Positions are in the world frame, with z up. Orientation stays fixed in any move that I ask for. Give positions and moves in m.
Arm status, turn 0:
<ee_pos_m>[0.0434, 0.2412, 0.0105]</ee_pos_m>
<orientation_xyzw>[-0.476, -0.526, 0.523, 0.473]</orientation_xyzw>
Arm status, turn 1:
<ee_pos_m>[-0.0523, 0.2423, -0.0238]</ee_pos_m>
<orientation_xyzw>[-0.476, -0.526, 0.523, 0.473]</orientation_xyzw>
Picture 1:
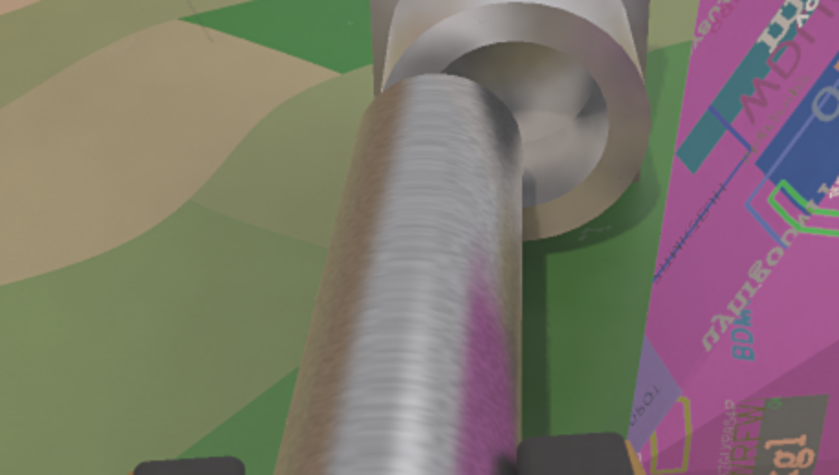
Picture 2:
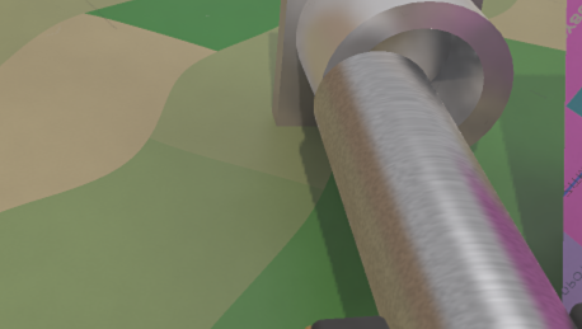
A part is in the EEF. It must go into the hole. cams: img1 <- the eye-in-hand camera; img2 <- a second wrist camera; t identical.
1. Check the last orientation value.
[-0.476, -0.526, 0.523, 0.473]

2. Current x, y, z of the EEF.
[-0.0523, 0.2423, -0.0238]

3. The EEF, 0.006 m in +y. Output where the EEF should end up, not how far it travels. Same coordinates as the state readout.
[-0.0523, 0.2483, -0.0238]

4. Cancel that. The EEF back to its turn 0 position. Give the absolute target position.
[0.0434, 0.2412, 0.0105]
